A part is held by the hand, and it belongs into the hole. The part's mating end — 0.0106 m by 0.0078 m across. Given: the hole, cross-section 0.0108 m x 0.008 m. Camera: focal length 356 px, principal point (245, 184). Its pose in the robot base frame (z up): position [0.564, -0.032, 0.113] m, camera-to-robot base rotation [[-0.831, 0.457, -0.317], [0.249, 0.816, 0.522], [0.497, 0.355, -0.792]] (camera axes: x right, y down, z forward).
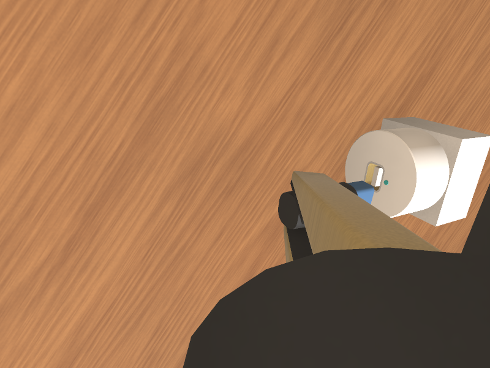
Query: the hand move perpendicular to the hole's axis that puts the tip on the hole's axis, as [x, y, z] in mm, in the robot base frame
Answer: [-0.9, -2.2, -9.9]
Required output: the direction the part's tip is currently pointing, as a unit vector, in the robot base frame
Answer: [-0.93, 0.37, 0.00]
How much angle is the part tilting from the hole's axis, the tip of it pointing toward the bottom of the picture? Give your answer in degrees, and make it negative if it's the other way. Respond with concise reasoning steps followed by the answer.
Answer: Tip at (364, 195)
30 mm back along its center line: (304, 207)
If it were straight, that would be at (304, 207)
The difference has a component of 0.0 px toward the top of the picture
At about 2.88 px/mm, that's 0.0 / 2.88 = 0.0 mm
Its back end leans asin(0.0 / 30) = 0° that way
So: 0
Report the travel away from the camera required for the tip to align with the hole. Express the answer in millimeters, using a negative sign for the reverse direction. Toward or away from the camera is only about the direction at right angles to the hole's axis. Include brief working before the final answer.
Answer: Tip at (364, 195), hole at (373, 176)
Gap along the axis ≈ 15.6 mm
Pushed straight in, it lands at (391, 190)
Its miss has a component of 14.5 px nearer to the camera
Scale that way ≈ 1.94 px/mm
Offset = 14.5 / 1.94 = 7.5 mm
So: 7.5
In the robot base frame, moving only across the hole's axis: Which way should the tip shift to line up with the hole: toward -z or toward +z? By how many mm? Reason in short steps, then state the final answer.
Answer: Move toward the bottom of the picture ≈ -6.8 mm, along [0.32, 0.81, 0.49]
Move further from the camera ≈ 7.5 mm, along [0.18, 0.45, -0.87]
z: -6.8 × 0.49 + 7.5 × -0.87 = -9.9 mm
So: -z, 9.9 mm
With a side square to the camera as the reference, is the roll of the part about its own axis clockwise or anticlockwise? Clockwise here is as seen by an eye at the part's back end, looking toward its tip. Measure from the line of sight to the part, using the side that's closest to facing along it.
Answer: Clockwise
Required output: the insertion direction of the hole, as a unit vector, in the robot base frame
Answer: [-0.93, 0.37, 0.00]
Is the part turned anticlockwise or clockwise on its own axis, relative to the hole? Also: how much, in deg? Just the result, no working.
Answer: Clockwise, 3 degrees
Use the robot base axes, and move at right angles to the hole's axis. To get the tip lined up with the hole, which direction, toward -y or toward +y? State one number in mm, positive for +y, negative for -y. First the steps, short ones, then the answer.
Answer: Move toward the bottom of the picture ≈ -6.8 mm, along [0.32, 0.81, 0.49]
Move further from the camera ≈ 7.5 mm, along [0.18, 0.45, -0.87]
y: -6.8 × 0.81 + 7.5 × 0.45 = -2.1 mm
So: -2.1
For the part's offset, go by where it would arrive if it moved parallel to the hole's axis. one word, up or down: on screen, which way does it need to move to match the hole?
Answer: up
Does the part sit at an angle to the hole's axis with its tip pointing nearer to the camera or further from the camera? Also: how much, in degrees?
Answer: 0 degrees
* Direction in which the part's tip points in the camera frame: [0.86, -0.12, 0.49]
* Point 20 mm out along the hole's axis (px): (339, 182)
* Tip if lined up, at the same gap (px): (347, 181)
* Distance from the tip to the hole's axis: 10.1 mm
